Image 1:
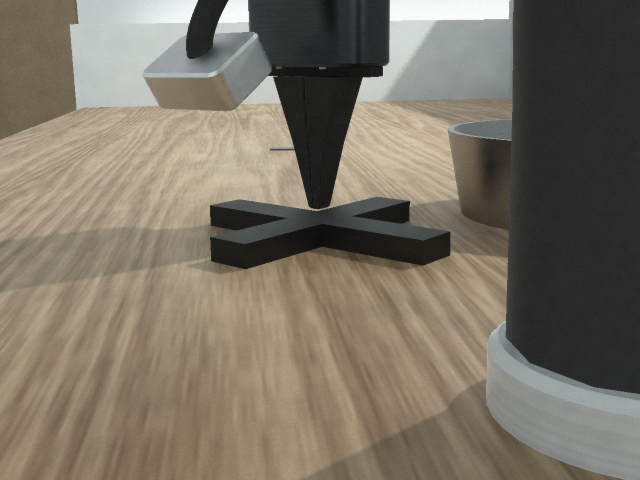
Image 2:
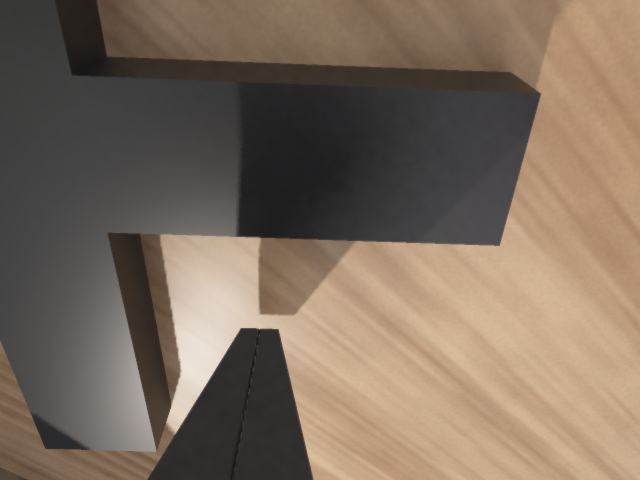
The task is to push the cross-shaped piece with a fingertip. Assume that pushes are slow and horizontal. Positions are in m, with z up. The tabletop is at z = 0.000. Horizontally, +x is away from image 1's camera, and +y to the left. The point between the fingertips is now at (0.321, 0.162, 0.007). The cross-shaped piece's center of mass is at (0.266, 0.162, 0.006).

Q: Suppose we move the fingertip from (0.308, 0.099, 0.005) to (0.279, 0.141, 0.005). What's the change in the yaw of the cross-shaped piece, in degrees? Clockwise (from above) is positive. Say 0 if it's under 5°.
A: -7
